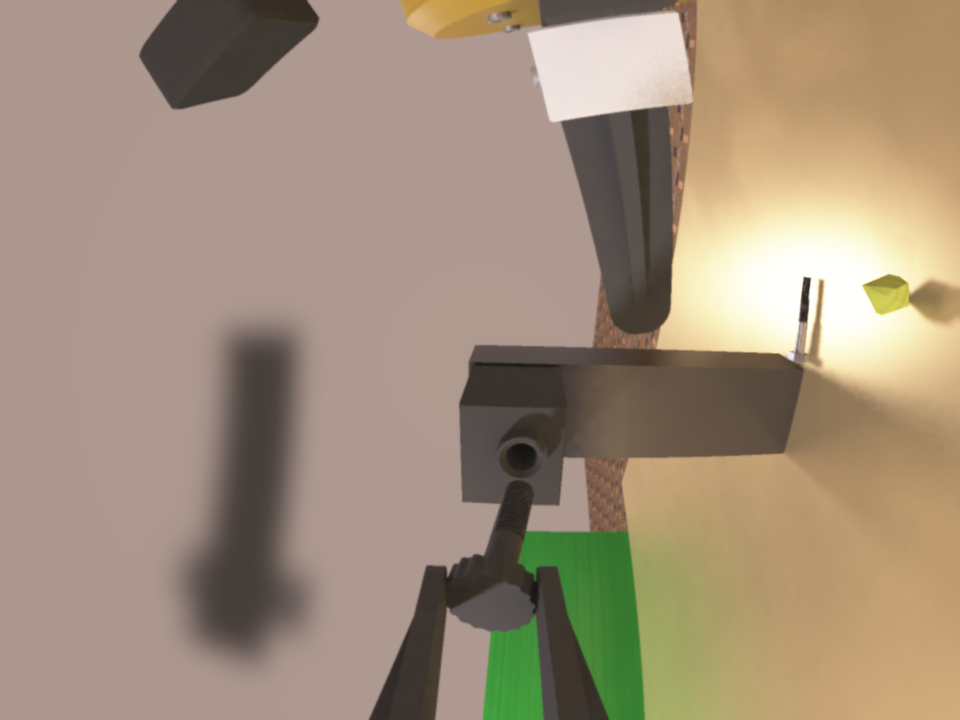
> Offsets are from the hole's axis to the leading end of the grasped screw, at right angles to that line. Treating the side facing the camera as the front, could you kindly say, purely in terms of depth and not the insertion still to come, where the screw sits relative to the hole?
Behind it
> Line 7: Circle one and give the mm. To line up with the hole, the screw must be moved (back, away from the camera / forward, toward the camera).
Forward, toward the camera, 5 mm
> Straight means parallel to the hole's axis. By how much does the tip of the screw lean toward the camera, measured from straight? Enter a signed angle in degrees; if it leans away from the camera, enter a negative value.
4°
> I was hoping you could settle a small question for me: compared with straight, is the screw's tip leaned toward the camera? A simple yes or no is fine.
Yes
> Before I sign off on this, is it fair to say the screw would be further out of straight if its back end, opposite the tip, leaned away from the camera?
Yes
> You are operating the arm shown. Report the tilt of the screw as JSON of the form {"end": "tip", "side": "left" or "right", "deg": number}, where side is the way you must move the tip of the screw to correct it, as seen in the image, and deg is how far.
{"end": "tip", "side": "left", "deg": 8}
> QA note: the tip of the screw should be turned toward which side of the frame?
Left
